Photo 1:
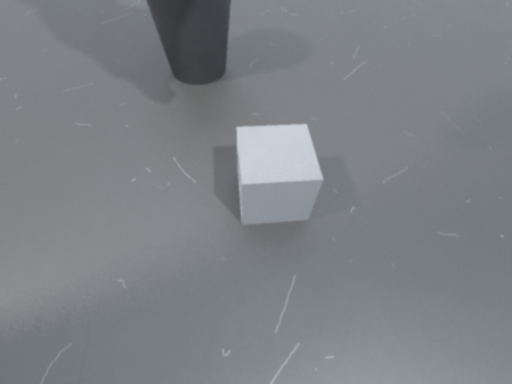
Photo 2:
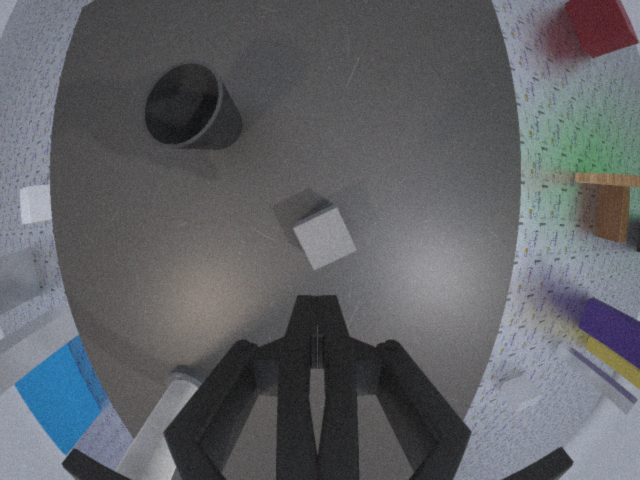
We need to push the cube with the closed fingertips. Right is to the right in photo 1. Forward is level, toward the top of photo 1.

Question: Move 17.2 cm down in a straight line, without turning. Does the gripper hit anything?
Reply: Yes
